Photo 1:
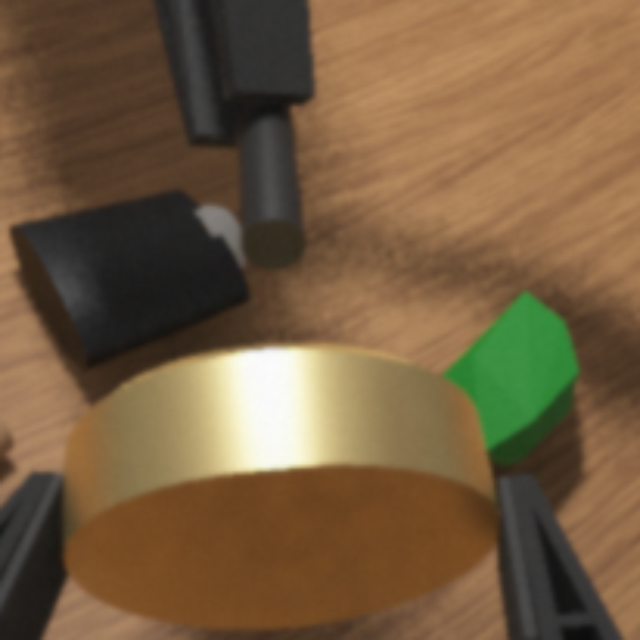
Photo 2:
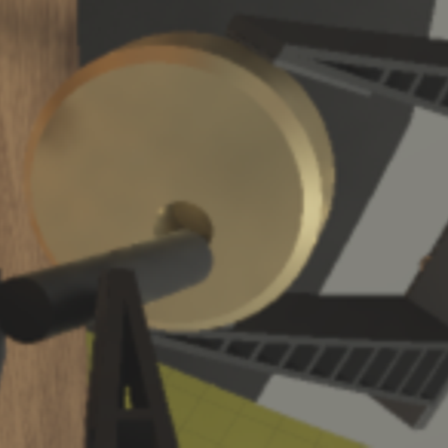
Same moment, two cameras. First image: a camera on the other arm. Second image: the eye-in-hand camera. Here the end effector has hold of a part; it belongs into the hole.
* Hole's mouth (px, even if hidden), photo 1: [240, 422]
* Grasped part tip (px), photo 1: [273, 245]
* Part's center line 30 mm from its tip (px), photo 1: [265, 121]
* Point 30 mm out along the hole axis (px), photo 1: [224, 225]
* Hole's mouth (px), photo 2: [183, 229]
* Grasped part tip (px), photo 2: [186, 258]
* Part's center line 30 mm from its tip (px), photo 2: [64, 297]
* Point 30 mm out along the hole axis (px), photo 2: [124, 295]
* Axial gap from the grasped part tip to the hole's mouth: 22.8 mm
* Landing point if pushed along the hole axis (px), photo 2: [224, 211]
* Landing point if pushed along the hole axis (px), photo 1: [291, 400]

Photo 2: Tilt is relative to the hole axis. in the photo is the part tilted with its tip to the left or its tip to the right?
right

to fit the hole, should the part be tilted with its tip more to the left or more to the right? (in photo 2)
left

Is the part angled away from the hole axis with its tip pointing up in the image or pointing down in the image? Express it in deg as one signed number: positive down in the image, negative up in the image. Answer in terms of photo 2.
+8

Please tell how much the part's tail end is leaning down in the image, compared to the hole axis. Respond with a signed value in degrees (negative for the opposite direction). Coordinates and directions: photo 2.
-8

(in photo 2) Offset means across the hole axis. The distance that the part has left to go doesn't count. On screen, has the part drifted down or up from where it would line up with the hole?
Up

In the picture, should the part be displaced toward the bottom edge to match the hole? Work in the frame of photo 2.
Yes

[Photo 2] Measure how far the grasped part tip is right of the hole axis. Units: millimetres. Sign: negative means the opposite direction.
+6.5

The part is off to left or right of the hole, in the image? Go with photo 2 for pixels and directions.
Right

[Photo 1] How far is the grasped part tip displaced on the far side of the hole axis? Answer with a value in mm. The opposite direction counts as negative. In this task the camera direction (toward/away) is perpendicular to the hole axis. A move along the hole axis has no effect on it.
-4.4

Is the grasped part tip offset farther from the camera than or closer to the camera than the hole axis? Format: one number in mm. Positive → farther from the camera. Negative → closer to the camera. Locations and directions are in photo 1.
-4.4

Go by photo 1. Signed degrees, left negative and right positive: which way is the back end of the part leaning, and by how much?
+2°

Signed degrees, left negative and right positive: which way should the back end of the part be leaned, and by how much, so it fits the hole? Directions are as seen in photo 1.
-2°
